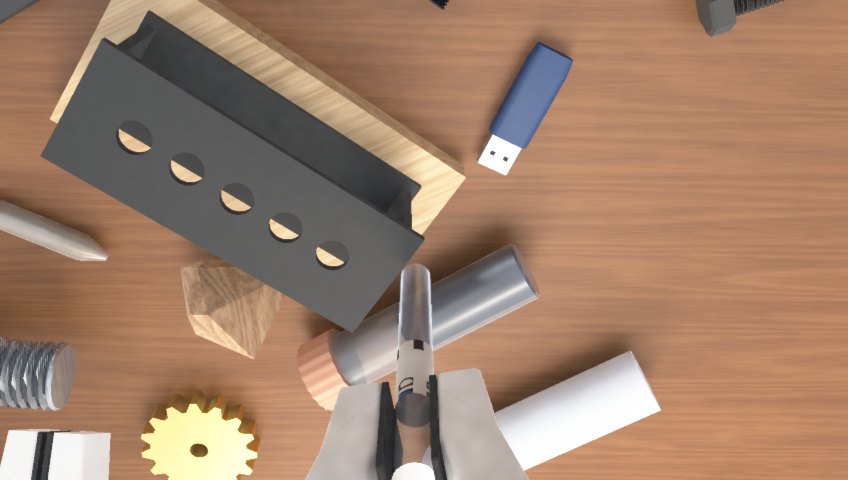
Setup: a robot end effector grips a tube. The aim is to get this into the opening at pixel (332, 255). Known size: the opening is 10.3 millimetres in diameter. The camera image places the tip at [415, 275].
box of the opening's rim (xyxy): [315, 240, 348, 270]
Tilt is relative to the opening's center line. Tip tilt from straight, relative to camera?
4° away from the camera.
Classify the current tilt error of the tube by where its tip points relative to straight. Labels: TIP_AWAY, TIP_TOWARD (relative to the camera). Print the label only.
TIP_AWAY
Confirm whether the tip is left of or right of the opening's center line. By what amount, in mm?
26 mm right
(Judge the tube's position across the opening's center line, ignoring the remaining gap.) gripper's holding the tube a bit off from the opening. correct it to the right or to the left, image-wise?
to the left
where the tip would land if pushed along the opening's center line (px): [415, 264]
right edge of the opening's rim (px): [348, 256]
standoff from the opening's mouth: 7 mm
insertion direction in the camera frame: [-0.02, -0.44, 0.90]
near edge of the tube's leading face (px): [416, 263]
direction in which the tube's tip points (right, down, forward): [-0.01, -0.38, 0.93]
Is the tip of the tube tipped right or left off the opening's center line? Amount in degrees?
1 deg right
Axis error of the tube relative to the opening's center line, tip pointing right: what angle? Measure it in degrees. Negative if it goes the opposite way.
1
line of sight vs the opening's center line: 28 deg
